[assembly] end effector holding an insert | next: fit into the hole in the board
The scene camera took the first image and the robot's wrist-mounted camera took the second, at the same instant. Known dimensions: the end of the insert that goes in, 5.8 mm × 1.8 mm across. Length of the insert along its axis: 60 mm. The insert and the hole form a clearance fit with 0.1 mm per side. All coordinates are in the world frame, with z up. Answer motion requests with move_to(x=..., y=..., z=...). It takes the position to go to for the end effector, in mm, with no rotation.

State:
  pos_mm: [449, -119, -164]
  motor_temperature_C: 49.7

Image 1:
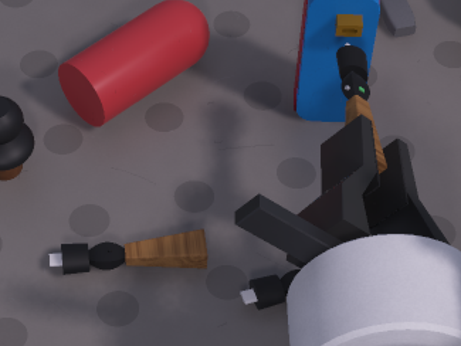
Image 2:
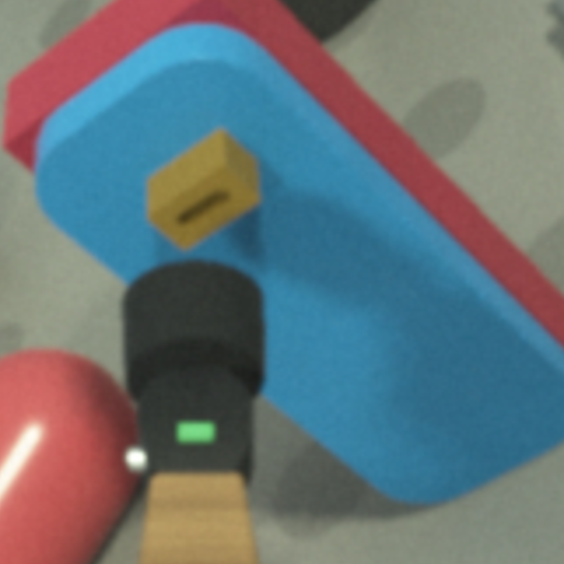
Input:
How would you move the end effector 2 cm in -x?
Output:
move_to(x=429, y=-119, z=-164)
